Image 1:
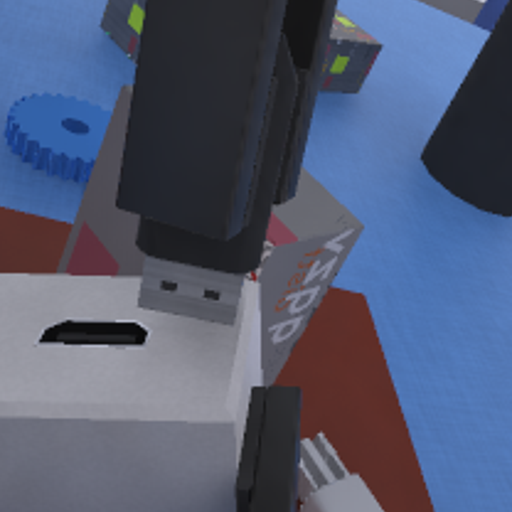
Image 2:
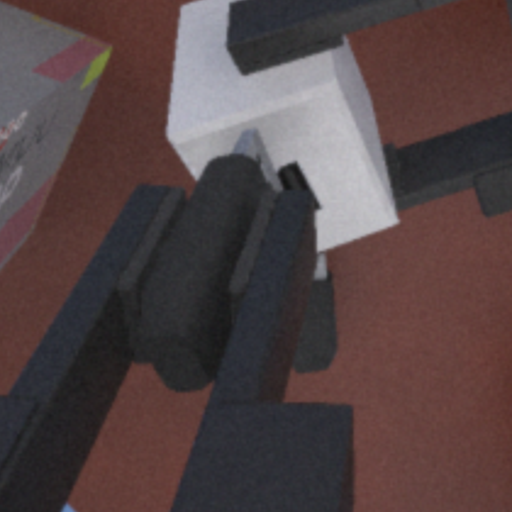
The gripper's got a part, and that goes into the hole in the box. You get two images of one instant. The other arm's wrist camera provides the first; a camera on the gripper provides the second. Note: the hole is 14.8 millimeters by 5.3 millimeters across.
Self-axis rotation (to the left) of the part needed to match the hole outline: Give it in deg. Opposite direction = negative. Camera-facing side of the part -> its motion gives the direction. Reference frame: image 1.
-1
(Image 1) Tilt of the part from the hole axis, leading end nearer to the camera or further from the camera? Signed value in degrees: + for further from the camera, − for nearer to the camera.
-9
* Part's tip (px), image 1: [188, 310]
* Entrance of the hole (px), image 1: [96, 333]
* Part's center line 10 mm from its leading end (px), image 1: [200, 248]
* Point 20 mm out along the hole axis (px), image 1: [77, 212]
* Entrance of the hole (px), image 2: [296, 189]
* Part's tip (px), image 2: [258, 160]
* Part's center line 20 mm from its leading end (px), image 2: [226, 240]
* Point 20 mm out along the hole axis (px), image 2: [304, 275]
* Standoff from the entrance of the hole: 2.4 mm
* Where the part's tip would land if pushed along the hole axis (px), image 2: [258, 150]
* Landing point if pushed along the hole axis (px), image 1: [189, 324]
